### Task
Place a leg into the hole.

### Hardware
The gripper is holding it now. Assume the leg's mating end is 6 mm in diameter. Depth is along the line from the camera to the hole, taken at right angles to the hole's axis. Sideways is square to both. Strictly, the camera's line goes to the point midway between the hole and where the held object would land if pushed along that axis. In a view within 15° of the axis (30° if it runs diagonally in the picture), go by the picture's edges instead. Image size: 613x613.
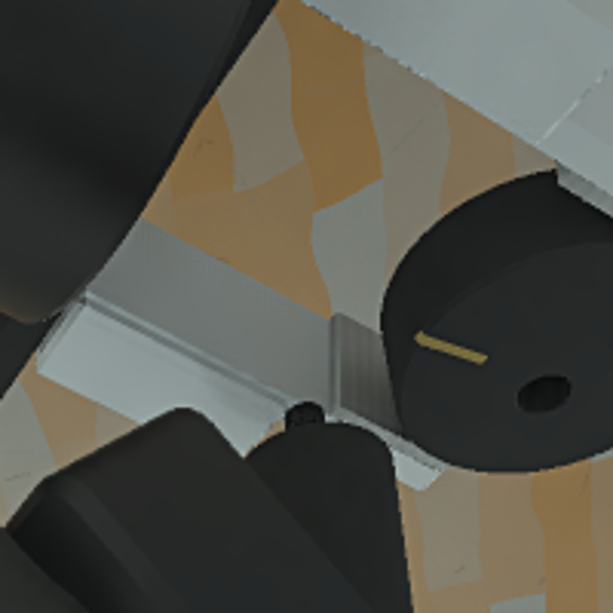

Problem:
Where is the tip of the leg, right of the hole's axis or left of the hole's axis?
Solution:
Left
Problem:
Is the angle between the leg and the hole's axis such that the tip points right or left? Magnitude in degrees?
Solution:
0 degrees
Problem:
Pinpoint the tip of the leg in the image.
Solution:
[304, 414]
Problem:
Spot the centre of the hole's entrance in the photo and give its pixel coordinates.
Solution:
[544, 395]
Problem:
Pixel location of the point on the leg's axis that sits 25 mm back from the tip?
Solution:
[323, 547]
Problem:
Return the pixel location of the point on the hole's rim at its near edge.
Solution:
[542, 377]
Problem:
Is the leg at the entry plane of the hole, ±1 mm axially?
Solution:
Yes
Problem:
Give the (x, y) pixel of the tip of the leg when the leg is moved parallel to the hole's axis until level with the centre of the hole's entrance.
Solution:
[303, 414]
